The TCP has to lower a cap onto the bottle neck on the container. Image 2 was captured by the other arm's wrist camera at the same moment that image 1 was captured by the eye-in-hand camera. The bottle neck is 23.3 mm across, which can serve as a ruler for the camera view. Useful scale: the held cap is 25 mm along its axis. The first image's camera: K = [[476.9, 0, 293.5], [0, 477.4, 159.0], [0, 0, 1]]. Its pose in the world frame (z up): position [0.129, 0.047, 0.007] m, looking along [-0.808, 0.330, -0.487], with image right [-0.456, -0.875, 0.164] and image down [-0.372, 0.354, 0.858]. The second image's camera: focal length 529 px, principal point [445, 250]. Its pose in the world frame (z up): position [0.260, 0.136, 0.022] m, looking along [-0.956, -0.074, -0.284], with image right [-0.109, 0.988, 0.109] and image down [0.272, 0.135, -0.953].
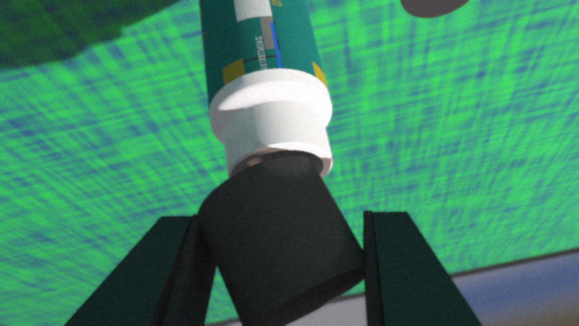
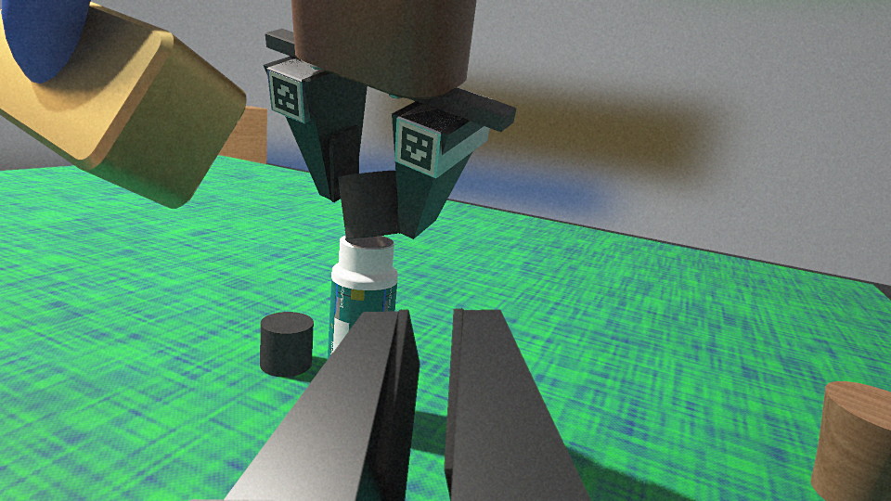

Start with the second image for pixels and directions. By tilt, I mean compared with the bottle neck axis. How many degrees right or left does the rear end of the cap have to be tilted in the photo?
11° right.

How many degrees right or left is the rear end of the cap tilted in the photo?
11° left.

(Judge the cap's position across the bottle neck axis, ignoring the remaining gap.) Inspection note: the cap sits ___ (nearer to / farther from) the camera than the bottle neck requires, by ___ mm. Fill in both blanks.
Nearer to, 3.7 mm

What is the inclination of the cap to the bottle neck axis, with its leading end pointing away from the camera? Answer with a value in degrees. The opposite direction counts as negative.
-13

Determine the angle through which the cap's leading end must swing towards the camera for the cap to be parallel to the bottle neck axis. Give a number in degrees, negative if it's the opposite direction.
-13
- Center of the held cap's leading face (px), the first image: [257, 193]
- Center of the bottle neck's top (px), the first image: [281, 172]
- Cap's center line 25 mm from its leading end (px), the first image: [310, 299]
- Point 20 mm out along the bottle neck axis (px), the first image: [296, 259]
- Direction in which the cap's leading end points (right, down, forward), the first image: [-0.44, -0.80, 0.41]
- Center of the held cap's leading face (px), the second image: [378, 234]
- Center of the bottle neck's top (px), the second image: [367, 240]
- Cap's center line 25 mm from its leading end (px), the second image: [371, 175]
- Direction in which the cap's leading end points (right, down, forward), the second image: [0.12, 0.99, 0.09]
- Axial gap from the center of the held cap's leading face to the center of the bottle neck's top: 4.1 mm
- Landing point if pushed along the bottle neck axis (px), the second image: [377, 243]
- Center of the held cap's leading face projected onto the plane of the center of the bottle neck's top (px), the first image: [254, 176]
